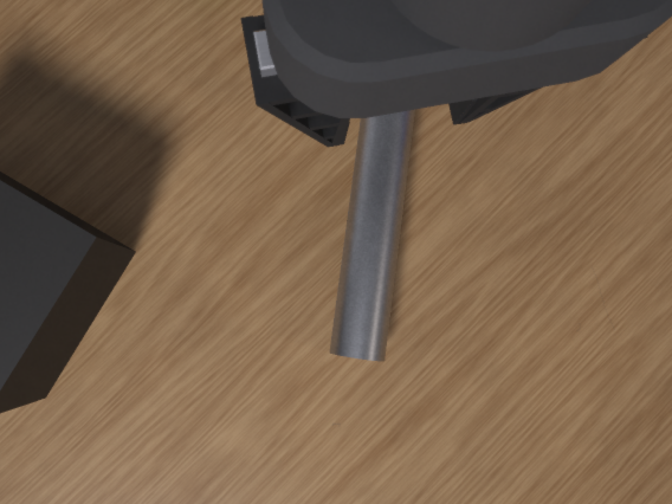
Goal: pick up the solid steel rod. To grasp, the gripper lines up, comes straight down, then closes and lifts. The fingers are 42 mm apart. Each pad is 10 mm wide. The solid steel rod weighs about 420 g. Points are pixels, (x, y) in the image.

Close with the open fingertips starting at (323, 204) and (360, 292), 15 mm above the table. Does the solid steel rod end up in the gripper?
No
